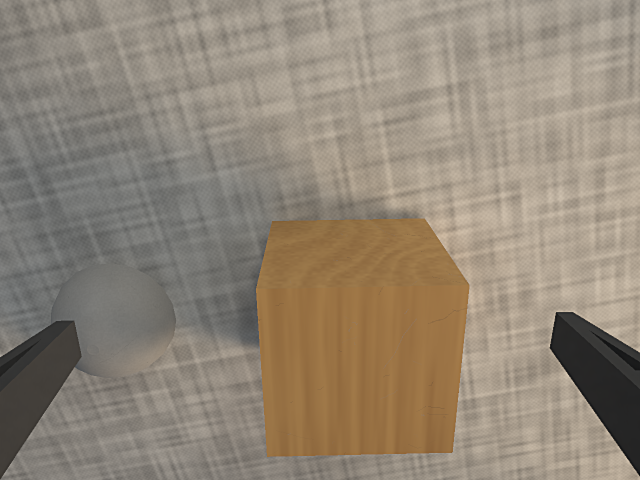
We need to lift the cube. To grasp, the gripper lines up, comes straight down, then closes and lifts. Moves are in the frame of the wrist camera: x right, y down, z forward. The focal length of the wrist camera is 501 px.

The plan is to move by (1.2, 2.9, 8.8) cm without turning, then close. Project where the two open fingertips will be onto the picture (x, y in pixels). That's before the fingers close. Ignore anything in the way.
(221, 368) and (478, 363)

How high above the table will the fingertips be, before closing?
1.7 cm

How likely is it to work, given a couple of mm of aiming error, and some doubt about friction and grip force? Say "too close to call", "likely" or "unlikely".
likely

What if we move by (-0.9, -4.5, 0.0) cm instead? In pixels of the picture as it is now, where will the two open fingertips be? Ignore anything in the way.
(33, 119) and (508, 113)
